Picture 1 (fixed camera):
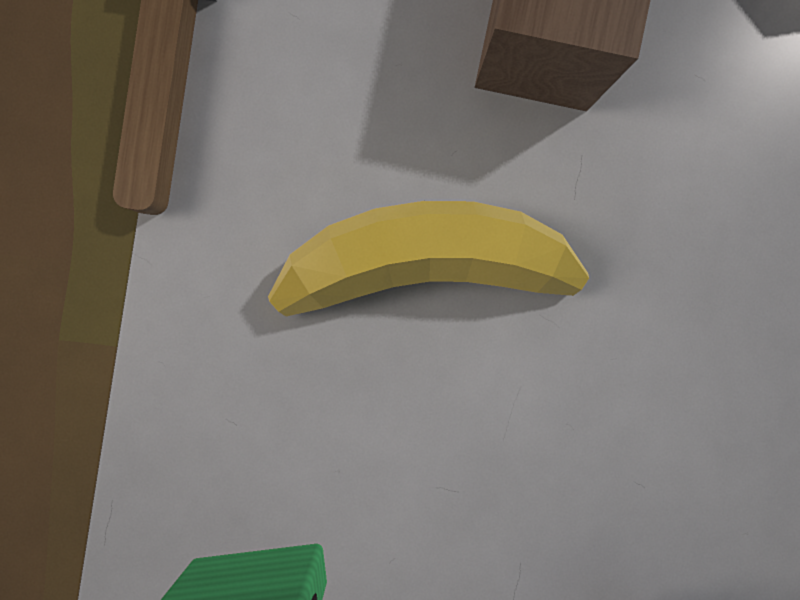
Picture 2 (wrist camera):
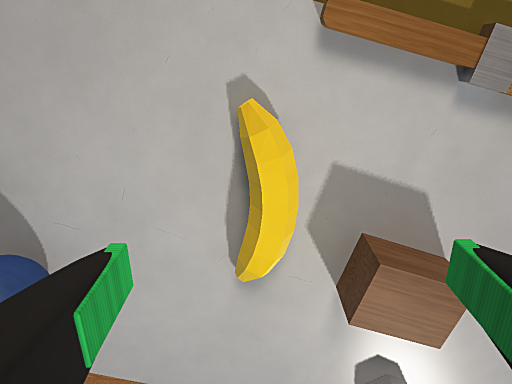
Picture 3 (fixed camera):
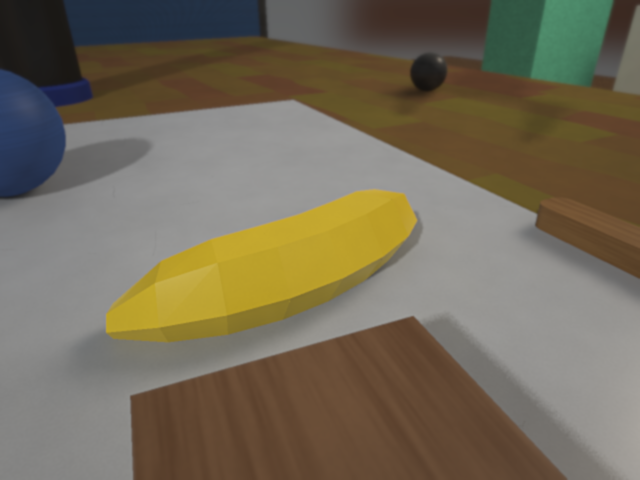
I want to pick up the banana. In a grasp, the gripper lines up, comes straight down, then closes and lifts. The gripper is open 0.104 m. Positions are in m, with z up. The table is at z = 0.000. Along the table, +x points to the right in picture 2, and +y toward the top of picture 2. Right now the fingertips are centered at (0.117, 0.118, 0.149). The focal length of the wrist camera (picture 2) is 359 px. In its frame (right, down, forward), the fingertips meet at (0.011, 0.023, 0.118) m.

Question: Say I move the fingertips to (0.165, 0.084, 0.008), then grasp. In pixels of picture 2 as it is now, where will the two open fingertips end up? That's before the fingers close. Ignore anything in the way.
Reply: (265, 197) and (408, 196)

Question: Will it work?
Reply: No.
